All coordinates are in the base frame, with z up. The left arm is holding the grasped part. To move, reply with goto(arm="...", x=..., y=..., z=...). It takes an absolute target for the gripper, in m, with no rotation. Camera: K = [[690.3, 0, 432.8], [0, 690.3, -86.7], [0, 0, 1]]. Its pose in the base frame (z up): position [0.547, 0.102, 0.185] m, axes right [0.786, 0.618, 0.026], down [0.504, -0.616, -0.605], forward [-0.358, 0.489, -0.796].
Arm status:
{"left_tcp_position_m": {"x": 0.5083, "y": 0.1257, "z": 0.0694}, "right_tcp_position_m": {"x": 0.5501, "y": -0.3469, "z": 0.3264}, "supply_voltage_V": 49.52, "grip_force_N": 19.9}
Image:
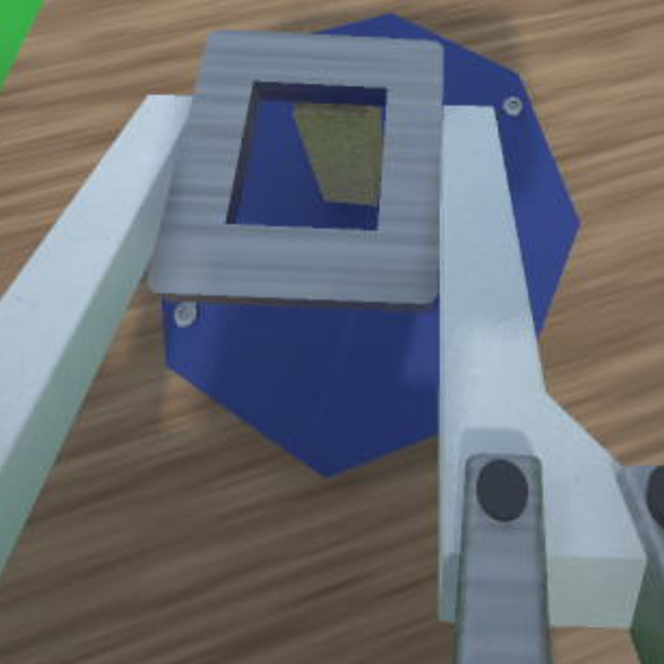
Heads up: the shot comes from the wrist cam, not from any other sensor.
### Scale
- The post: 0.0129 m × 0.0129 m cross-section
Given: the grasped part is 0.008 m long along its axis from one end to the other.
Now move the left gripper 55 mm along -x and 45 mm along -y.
goto(arm="left", x=0.4533, y=0.0807, z=0.0694)
